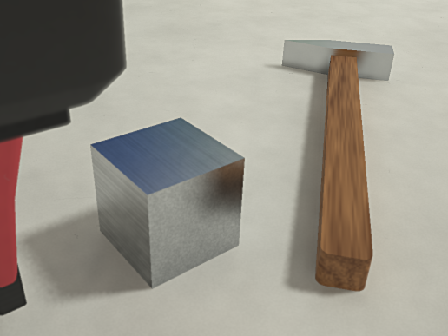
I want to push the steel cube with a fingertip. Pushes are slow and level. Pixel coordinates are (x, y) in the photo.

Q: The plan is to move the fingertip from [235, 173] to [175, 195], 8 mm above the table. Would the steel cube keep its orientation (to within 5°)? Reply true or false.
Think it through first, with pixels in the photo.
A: In the photo, it goes mostly left.
The center of mass is at [167, 196]. Projected to the push's height, it's at [168, 224].
The push's line passes above the center of mass.
Pushing left, above the center of mass, turns it counterclockwise.
Answer: false
